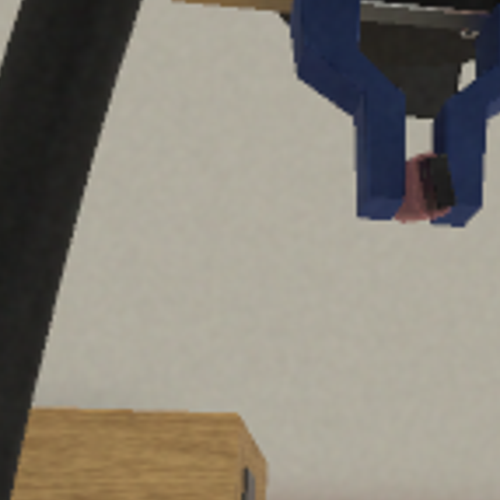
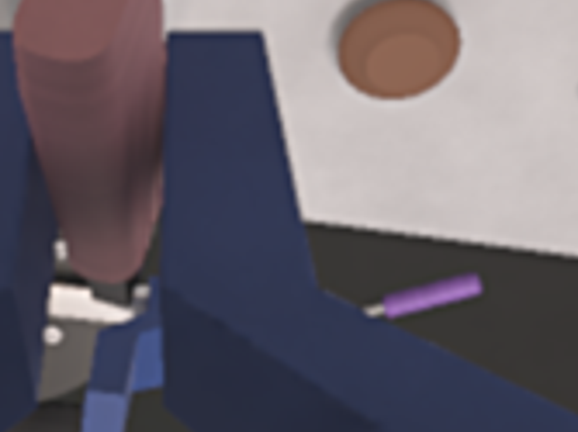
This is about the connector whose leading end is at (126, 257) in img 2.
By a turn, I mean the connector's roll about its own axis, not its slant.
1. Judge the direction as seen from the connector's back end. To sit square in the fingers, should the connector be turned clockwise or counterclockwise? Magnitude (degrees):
16° counterclockwise

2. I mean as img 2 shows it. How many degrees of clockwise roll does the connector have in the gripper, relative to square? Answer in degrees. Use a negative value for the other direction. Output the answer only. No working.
16
